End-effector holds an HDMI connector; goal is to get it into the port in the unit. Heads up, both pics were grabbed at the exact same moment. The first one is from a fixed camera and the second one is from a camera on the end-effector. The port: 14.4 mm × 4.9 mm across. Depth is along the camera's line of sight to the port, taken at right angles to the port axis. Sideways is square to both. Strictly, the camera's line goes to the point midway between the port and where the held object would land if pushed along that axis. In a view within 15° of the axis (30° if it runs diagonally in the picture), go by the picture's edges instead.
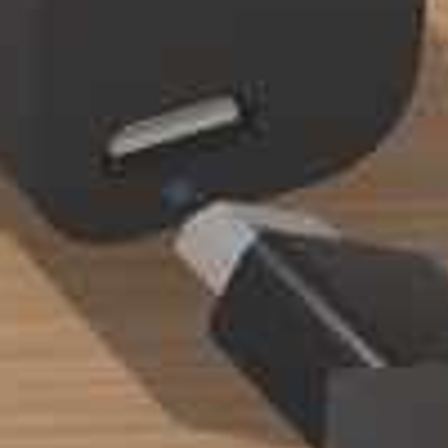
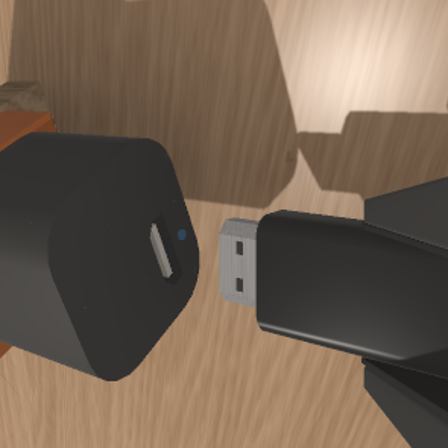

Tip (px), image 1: (255, 231)
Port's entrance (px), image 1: (180, 135)
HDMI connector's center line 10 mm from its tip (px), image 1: (325, 302)
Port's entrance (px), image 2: (165, 251)
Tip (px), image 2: (225, 259)
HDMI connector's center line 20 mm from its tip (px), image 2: (332, 280)
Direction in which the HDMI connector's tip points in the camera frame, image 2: [-0.80, 0.00, 0.60]
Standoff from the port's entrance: 12.3 mm
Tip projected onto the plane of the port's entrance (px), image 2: (170, 248)
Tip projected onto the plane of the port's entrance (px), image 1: (175, 152)
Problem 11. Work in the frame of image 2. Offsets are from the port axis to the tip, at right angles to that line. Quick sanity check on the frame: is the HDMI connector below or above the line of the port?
Above
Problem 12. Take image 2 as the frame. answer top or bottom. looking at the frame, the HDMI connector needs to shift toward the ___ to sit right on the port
bottom
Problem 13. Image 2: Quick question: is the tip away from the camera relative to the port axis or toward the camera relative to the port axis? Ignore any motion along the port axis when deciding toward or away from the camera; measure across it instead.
Away
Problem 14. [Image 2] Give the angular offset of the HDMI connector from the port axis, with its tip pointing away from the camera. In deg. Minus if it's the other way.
0
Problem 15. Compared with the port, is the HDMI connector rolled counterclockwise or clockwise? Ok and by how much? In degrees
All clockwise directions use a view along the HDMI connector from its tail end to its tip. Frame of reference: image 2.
26 degrees clockwise
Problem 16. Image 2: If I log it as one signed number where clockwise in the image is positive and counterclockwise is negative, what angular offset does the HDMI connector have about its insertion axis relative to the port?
26°
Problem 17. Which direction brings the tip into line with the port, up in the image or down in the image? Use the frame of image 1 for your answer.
Up
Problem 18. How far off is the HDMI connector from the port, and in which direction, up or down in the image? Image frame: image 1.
1.2 mm down
